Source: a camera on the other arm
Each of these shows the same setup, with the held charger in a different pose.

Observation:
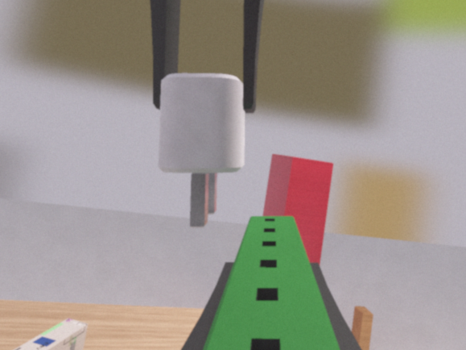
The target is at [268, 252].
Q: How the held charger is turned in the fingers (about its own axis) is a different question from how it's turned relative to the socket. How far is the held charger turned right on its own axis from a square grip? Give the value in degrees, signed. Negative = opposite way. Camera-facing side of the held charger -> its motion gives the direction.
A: 2
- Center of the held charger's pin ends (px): [204, 218]
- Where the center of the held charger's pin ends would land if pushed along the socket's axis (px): [204, 251]
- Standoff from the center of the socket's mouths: 9.9 mm

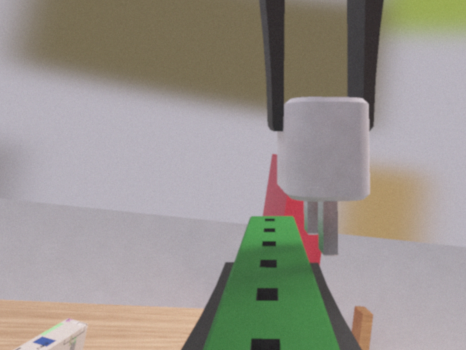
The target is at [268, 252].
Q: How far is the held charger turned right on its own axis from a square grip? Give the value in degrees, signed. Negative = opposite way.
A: -1
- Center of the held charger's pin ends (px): [318, 241]
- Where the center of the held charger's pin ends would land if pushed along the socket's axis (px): [319, 253]
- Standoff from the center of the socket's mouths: 3.5 mm
